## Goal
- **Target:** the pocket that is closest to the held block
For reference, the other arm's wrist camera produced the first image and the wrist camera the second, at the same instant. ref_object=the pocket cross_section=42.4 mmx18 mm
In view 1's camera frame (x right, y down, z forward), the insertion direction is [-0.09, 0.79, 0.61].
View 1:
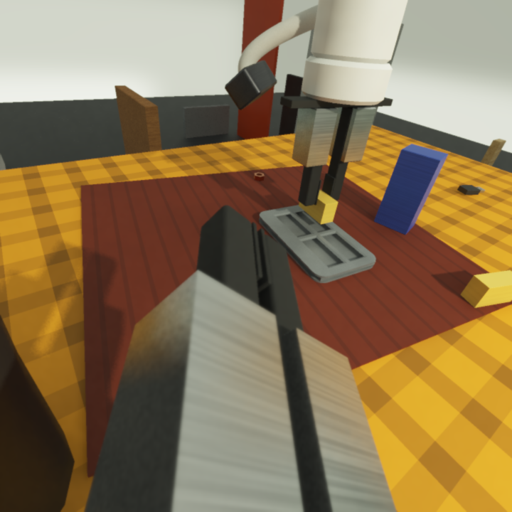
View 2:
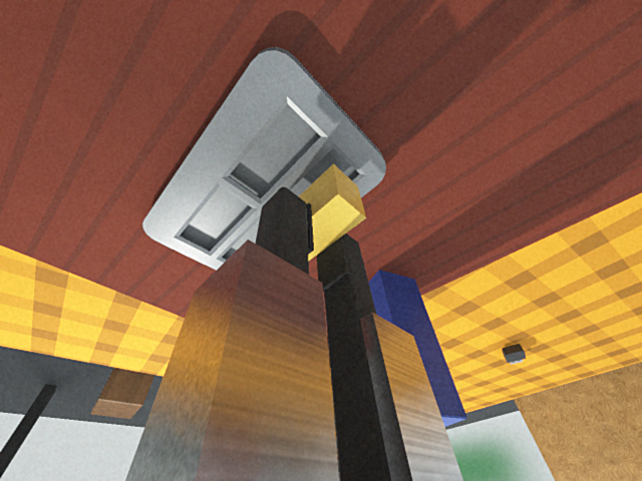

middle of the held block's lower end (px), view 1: (315, 213)
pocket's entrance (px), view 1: (312, 219)
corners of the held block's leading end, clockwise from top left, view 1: (298, 205), (310, 203), (332, 221), (320, 224)
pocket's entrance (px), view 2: (314, 192)
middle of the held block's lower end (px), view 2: (313, 203)
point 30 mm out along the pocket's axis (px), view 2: (316, 233)
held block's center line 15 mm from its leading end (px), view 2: (314, 224)
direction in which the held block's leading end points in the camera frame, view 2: [-0.04, -0.68, 0.73]
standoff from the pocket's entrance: 8.3 mm
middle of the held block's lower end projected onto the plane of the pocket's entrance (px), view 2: (313, 193)
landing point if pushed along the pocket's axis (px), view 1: (313, 220)
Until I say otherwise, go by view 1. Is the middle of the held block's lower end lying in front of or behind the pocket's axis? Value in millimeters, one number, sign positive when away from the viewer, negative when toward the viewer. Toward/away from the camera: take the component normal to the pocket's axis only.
-0.5
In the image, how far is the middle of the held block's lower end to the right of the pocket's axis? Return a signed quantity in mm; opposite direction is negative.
0.8
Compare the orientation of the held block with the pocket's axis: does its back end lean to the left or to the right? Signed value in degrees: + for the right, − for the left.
0
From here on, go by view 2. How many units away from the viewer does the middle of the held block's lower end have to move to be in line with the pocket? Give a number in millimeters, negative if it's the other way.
-0.8
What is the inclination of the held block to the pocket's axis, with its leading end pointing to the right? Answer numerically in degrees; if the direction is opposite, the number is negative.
0
